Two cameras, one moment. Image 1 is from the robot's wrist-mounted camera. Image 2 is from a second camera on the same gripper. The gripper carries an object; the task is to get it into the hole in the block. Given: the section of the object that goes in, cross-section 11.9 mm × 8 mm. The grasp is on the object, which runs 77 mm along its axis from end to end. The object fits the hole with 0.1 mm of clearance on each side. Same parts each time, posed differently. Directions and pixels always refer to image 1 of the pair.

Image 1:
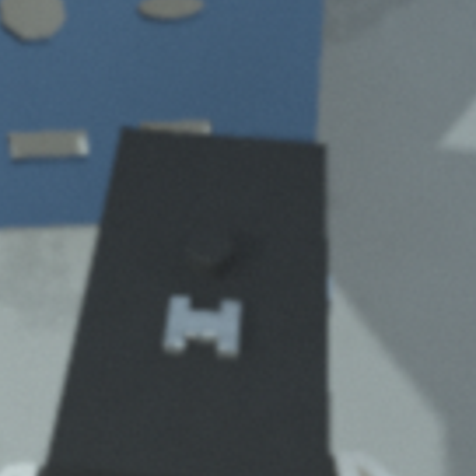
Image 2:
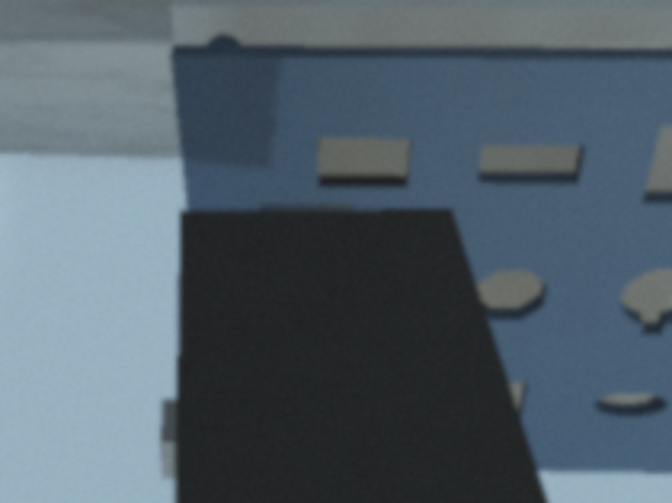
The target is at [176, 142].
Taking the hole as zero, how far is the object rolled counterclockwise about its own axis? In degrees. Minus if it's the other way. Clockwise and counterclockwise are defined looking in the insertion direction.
-4

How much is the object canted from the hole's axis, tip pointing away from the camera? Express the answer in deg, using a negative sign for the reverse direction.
-3

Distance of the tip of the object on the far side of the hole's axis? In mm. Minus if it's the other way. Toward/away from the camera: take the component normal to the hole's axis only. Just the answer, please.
-3

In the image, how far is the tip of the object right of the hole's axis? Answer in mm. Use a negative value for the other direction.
8
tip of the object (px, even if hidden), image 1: [223, 154]
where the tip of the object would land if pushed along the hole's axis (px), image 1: [220, 125]

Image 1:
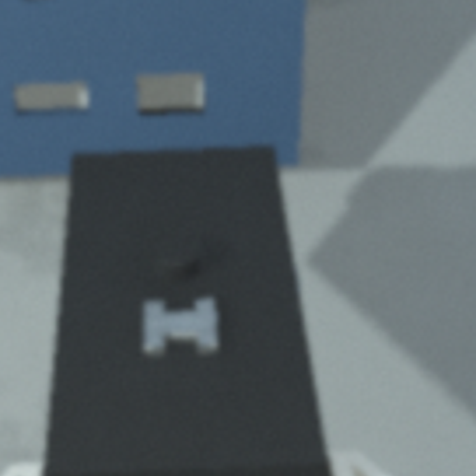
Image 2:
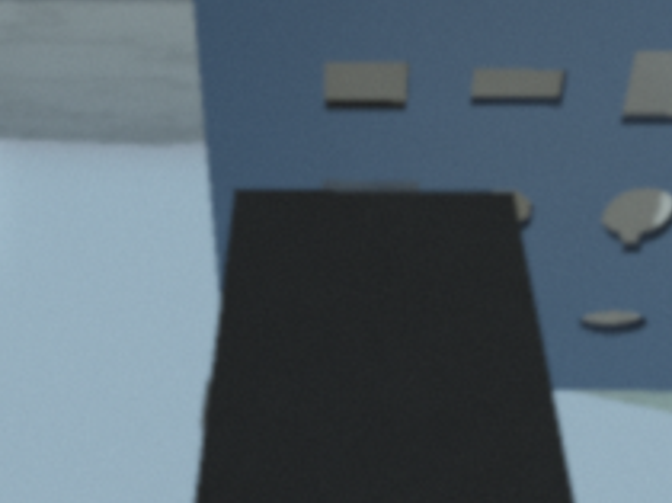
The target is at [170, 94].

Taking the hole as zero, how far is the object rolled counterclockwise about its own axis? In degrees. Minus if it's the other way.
0

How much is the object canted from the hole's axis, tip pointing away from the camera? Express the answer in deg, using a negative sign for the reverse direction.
0

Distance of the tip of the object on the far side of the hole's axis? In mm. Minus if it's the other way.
0

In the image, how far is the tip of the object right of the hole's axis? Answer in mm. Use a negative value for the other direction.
0
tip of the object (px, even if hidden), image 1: [173, 172]
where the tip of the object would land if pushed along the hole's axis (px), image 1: [170, 94]
